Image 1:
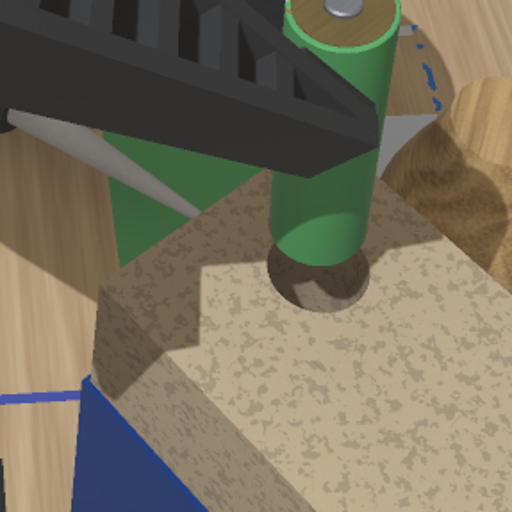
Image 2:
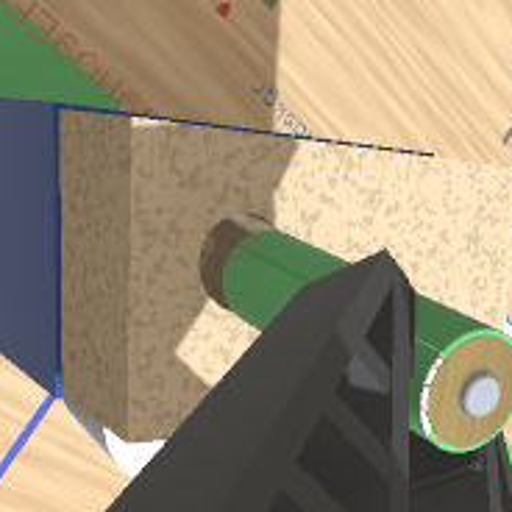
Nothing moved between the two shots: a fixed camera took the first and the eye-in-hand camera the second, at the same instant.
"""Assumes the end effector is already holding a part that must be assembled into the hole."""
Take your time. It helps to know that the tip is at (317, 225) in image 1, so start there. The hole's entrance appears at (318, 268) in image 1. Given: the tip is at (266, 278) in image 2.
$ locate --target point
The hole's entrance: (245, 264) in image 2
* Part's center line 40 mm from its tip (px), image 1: (337, 56)
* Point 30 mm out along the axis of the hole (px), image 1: (351, 150)
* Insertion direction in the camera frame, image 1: [-0.02, 0.65, 0.76]
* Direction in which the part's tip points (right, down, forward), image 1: [0.06, 0.63, 0.77]
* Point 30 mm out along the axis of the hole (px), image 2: (353, 299)
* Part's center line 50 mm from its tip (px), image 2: (476, 392)
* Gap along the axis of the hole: 9.9 mm
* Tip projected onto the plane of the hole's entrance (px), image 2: (235, 267)
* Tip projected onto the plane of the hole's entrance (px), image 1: (307, 262)

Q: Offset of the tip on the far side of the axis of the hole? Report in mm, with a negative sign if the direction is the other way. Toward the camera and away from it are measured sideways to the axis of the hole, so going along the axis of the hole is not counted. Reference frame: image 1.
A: 0.5

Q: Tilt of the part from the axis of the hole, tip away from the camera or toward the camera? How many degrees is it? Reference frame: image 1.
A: Away, 3°

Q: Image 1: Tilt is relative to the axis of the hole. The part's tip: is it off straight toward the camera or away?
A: Away, by 3°.

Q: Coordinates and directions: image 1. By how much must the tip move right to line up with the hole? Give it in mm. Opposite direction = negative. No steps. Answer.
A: 1.8

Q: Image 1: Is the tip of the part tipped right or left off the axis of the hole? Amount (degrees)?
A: Right, 4°

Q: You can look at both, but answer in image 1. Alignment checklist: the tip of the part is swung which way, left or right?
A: right

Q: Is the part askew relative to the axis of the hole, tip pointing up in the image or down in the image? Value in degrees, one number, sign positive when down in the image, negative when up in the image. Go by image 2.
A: -5

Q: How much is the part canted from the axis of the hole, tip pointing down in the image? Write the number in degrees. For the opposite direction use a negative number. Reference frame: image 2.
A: -5

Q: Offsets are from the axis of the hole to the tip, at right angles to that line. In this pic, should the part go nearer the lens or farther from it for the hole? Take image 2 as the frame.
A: Farther

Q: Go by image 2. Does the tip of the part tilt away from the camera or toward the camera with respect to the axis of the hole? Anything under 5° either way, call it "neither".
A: neither

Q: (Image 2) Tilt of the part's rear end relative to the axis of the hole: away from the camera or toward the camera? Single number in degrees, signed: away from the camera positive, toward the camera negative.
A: -1
